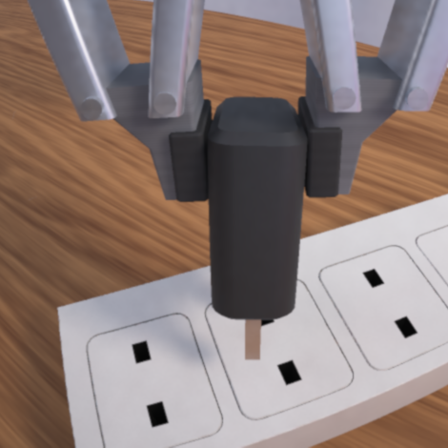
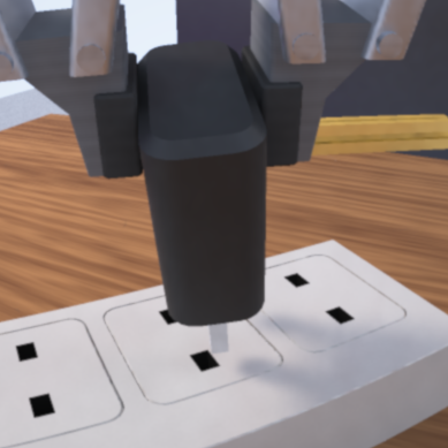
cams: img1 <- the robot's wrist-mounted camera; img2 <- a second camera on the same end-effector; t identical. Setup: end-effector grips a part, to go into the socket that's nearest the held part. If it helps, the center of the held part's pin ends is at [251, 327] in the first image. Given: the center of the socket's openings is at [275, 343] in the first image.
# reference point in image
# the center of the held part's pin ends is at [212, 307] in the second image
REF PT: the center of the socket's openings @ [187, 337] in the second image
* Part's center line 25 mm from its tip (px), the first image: [253, 255]
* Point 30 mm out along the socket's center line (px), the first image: [275, 284]
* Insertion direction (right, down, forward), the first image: [0.01, 0.73, 0.68]
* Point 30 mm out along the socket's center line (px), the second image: [180, 233]
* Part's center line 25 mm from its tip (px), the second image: [206, 237]
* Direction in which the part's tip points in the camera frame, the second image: [0.05, 0.78, 0.63]
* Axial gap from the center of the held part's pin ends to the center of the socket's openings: 8.7 mm
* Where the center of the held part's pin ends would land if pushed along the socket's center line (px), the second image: [213, 335]
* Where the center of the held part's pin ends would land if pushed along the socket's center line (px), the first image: [253, 342]
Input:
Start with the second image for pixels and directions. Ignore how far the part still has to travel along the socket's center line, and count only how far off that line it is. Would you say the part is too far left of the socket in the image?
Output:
No
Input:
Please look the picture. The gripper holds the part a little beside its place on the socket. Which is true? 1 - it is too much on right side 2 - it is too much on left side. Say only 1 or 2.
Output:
1
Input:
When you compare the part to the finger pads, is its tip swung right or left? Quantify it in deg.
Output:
3° right
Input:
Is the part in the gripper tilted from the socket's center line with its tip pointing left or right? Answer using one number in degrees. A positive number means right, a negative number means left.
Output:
+2
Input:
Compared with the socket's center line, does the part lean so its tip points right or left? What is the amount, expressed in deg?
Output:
2° right
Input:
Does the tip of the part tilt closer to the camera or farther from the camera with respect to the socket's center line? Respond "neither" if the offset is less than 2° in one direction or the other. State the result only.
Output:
Farther
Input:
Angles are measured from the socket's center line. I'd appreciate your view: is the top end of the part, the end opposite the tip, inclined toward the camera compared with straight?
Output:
Yes
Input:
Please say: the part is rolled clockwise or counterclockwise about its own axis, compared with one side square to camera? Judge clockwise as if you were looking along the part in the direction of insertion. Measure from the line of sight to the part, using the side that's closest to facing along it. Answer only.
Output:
Counterclockwise
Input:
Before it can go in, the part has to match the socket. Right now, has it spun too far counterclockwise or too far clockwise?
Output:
clockwise
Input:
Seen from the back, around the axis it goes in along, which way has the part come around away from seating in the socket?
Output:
Clockwise
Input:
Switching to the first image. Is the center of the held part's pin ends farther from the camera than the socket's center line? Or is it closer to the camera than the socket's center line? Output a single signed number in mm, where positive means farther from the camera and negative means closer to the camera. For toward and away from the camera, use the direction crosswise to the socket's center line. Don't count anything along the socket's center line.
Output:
+0.5
